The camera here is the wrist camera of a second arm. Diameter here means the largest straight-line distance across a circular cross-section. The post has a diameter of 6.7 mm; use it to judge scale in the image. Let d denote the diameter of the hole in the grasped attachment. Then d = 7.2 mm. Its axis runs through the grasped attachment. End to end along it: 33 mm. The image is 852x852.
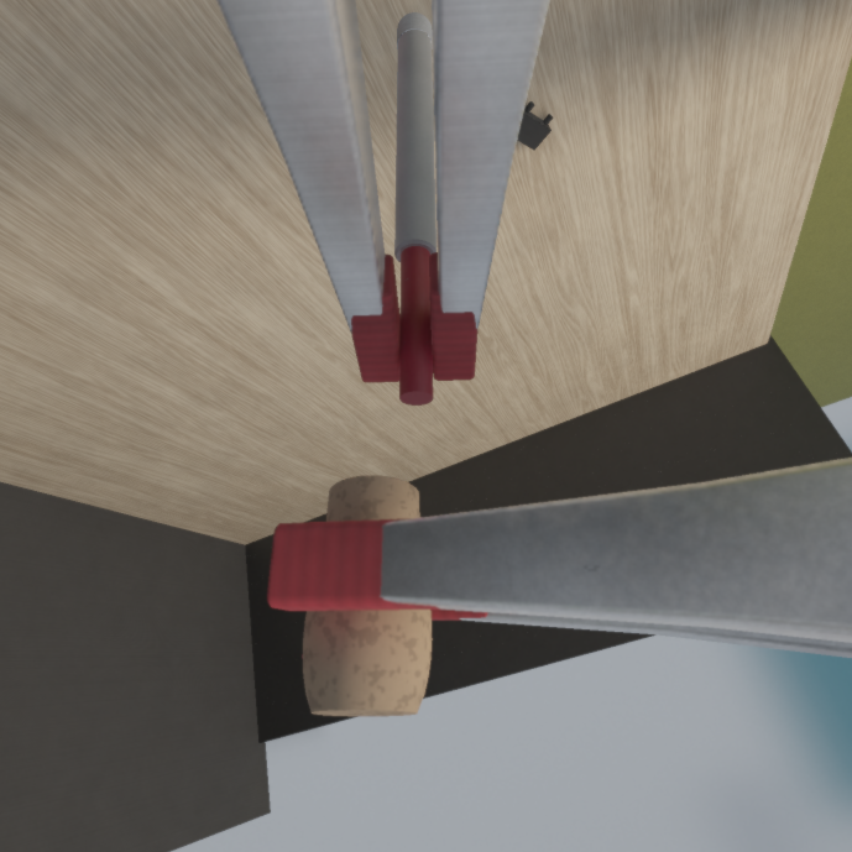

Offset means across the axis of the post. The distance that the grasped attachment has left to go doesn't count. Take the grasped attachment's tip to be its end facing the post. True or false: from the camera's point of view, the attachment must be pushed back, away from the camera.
True

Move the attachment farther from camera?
Yes

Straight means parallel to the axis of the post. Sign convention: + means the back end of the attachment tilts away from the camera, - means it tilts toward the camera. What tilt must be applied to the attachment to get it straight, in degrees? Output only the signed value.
+8

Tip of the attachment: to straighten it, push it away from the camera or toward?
Toward

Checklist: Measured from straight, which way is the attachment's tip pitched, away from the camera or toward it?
The tip is pitched 8° away from the camera.

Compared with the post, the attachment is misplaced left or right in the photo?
Left
